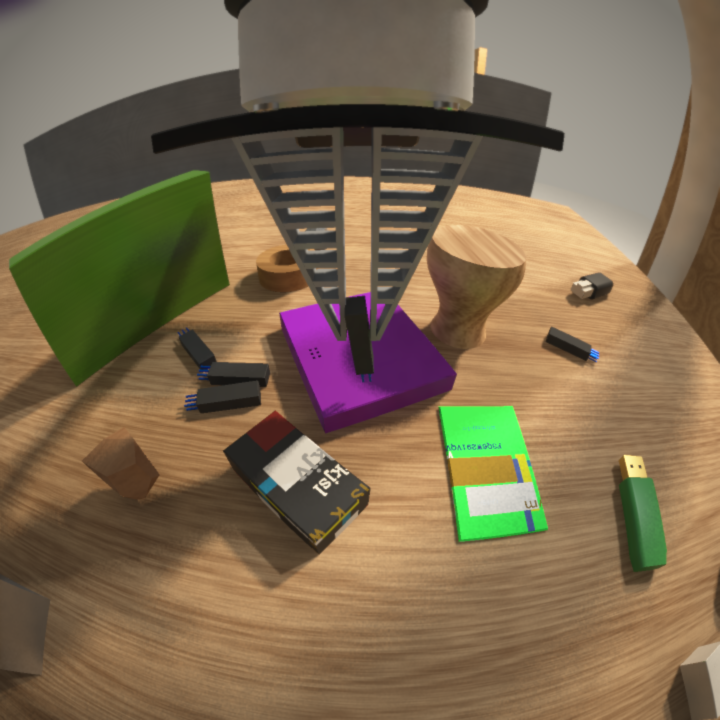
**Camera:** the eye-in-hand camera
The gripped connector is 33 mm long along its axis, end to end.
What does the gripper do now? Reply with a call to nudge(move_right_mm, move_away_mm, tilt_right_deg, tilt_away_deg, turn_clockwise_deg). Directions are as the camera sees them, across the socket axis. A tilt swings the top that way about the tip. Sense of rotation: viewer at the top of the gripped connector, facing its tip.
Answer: nudge(-20.2, 22.8, 9, 3, -23)
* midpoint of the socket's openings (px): (314, 353)
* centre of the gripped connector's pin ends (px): (366, 375)
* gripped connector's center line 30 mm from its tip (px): (356, 312)
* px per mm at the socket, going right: 2.3
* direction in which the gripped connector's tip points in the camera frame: [0.12, 0.66, 0.75]
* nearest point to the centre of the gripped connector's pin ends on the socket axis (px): (313, 336)
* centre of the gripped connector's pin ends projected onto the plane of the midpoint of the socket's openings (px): (365, 392)
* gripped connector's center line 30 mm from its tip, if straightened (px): (370, 308)
